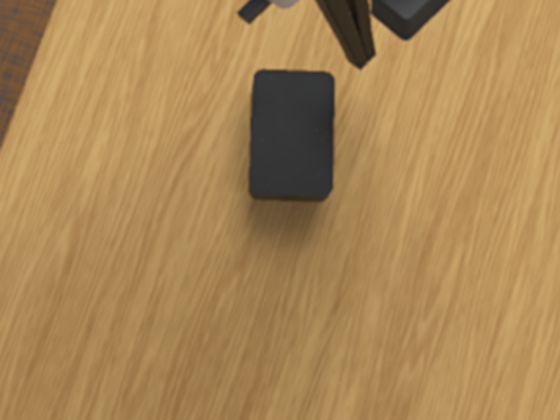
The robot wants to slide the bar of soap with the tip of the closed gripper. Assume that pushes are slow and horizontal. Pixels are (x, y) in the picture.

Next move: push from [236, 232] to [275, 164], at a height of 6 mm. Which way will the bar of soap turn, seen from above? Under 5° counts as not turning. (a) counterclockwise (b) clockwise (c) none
c
